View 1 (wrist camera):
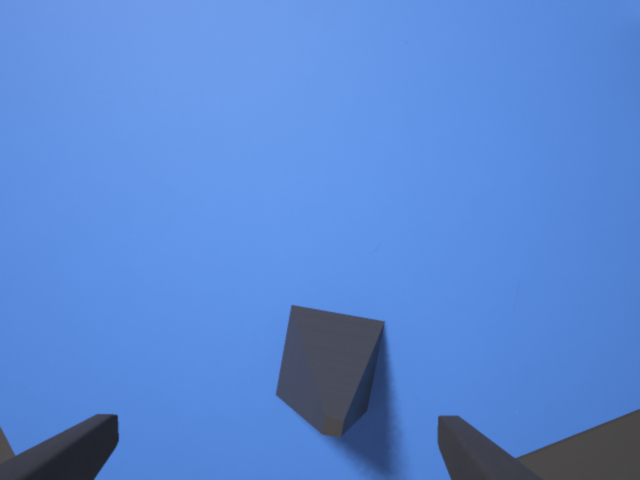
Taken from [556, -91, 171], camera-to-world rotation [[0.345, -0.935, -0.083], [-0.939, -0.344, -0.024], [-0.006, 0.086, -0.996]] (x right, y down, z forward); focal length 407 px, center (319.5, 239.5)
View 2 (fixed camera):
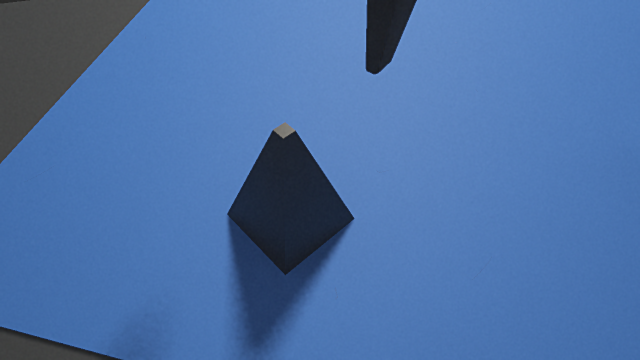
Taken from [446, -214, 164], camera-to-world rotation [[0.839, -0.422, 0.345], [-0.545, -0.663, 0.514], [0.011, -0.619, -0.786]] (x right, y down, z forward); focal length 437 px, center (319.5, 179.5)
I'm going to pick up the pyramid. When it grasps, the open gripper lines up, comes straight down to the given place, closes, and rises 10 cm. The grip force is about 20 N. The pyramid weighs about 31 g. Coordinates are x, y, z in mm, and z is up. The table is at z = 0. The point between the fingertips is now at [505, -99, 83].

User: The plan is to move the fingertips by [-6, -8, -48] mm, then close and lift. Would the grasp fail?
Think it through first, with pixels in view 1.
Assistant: Open fingertips: [205, 376] and [413, 376]
Their height above the table: 35 mm
Way in: clear.
The fingers overlap it by 20 mm from their tips.
Width at the pads: 18 mm
Once gripped, the pads press on it about 20° from head-on.
Weight: about 31 g
Center of mass: [330, 373], 6 mm horizontally from the middle of where it's gripped
The pads can hold that.
Answer: No.
